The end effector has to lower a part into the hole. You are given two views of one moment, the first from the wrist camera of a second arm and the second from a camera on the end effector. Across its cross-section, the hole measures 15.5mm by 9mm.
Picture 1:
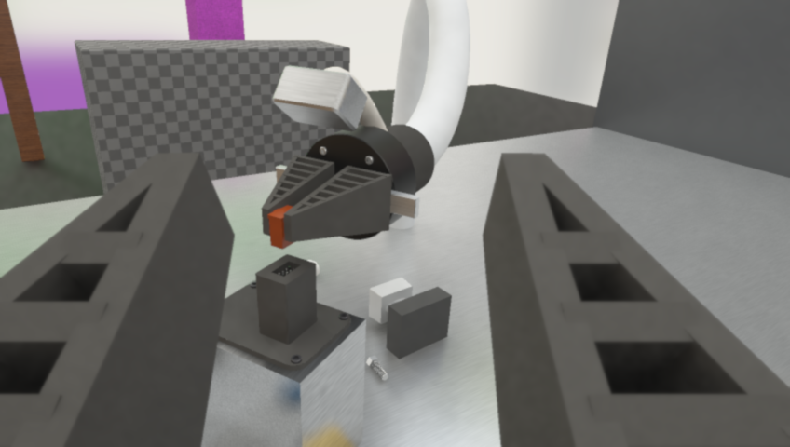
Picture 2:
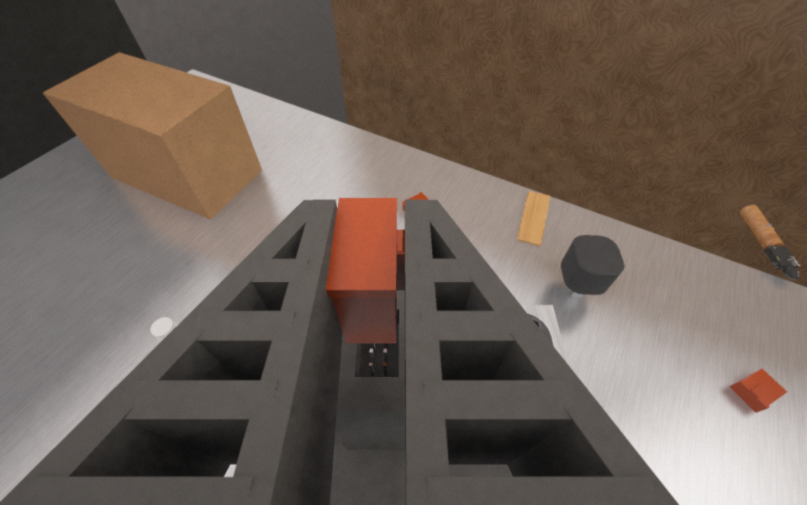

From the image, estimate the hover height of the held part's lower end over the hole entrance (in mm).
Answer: 16
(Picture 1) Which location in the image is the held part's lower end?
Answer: (285, 242)
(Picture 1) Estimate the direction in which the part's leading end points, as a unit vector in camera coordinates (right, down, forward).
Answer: [-0.05, 0.91, 0.40]
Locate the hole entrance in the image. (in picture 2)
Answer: (378, 341)
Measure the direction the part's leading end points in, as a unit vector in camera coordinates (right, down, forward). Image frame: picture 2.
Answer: [0.00, 0.60, 0.80]
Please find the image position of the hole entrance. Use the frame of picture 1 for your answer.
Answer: (286, 268)
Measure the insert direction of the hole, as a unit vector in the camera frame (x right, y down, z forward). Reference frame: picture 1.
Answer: [-0.05, 0.91, 0.41]
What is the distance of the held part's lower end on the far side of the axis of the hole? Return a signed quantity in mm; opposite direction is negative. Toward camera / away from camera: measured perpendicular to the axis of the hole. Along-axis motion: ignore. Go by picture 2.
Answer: 0
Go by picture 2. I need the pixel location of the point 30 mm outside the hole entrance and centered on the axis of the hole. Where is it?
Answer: (367, 259)
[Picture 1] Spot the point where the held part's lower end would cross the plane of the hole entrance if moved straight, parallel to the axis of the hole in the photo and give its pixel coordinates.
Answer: (286, 268)
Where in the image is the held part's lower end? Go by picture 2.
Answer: (373, 304)
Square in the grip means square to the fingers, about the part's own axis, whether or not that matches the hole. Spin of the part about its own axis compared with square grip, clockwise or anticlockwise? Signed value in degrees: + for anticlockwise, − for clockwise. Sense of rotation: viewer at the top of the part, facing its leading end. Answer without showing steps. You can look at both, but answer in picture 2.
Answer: 0.0
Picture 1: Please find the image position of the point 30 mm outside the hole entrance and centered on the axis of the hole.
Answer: (284, 220)
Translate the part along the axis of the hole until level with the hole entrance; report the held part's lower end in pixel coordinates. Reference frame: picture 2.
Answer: (378, 342)
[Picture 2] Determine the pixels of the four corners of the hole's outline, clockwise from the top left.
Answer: (359, 309), (399, 309), (398, 376), (354, 376)
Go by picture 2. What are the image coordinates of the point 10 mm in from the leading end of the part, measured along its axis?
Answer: (369, 274)
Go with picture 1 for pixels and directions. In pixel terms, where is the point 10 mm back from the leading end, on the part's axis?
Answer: (284, 226)
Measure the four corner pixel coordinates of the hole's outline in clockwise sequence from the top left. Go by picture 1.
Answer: (271, 272), (288, 261), (301, 265), (284, 276)
